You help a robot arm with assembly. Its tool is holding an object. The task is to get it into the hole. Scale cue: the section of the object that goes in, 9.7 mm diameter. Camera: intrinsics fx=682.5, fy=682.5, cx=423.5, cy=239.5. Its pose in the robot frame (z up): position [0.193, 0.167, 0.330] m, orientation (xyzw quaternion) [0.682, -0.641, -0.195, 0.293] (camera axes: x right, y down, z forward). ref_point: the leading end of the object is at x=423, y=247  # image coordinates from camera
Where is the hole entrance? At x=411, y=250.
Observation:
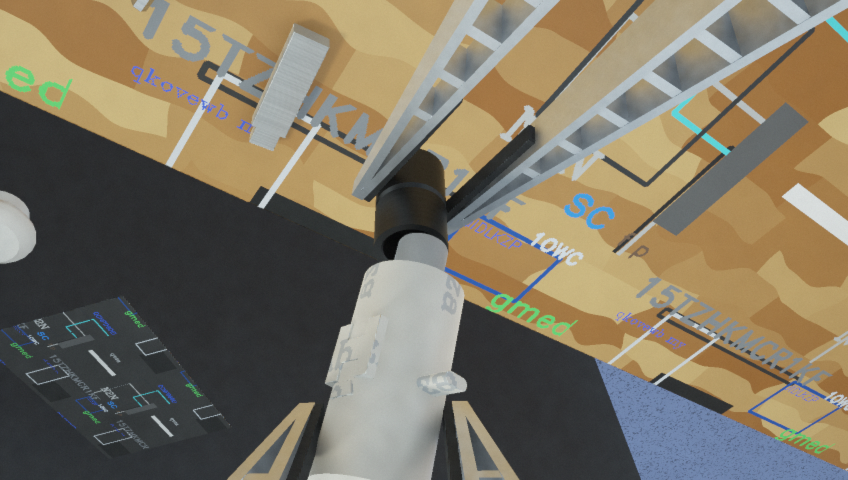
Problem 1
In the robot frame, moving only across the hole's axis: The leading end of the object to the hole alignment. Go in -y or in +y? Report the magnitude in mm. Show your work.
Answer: Move right ≈ -2.4 mm, along [0.11, -0.99, 0.10]
Move away from the camera ≈ 2.5 mm, along [-0.99, -0.11, -0.10]
y: -2.4 × -0.99 + 2.5 × -0.11 = 2.1 mm
Answer: 2.1 mm +y
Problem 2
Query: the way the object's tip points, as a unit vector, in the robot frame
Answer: [0.28, -0.27, -0.92]
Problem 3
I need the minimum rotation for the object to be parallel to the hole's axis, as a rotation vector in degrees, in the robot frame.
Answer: [11, 10, 0]
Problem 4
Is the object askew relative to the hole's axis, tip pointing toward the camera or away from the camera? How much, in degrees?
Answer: 9 deg toward
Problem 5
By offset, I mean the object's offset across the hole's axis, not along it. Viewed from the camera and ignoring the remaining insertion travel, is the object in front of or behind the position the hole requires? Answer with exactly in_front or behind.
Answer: in_front
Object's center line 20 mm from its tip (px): x=401, y=340
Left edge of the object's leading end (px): x=400, y=243
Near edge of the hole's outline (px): x=410, y=230
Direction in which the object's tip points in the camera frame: [0.19, -0.81, 0.55]
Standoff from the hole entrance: 1.5 mm
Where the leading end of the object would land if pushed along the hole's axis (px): x=423, y=241
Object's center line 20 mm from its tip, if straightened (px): x=425, y=332
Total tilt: 15 deg
